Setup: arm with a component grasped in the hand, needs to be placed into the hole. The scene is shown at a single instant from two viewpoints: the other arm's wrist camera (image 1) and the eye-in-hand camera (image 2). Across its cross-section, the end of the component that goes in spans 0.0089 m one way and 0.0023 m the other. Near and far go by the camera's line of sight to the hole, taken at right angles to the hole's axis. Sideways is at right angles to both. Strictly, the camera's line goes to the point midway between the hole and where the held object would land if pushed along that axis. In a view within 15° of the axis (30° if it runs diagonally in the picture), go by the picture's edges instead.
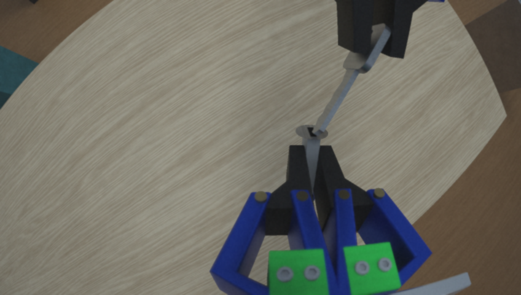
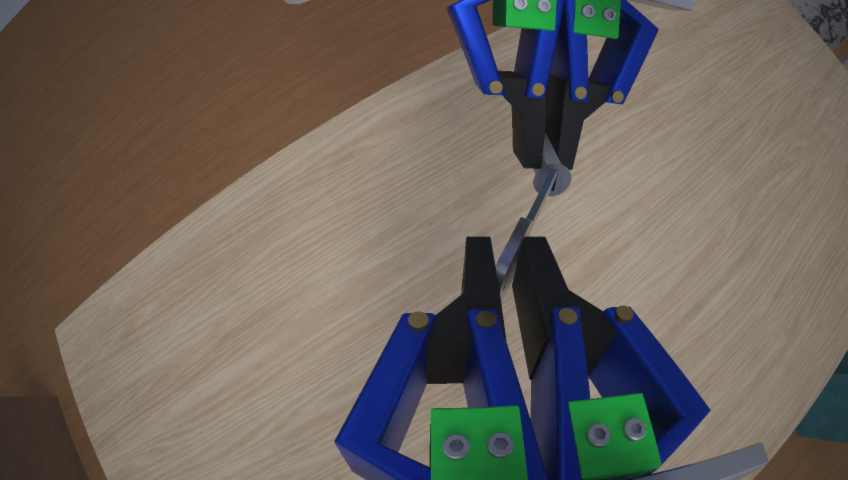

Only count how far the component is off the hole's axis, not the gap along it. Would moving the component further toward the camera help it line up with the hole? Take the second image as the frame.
No

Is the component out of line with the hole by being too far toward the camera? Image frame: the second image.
Yes

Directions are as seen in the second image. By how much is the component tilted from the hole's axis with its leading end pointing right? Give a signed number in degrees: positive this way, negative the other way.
+32

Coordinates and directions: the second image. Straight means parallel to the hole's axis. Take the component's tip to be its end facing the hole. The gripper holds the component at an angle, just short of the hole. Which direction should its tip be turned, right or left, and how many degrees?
Left, 32 degrees
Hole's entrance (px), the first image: (311, 131)
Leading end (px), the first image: (314, 133)
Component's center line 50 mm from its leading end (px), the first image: (372, 37)
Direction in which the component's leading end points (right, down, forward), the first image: [-0.49, 0.83, 0.26]
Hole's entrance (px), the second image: (552, 180)
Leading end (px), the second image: (554, 172)
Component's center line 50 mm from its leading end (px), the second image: (501, 280)
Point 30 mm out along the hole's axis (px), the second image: (574, 234)
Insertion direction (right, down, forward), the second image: [0.00, -0.68, 0.74]
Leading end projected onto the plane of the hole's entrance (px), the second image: (553, 170)
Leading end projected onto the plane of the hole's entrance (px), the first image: (314, 136)
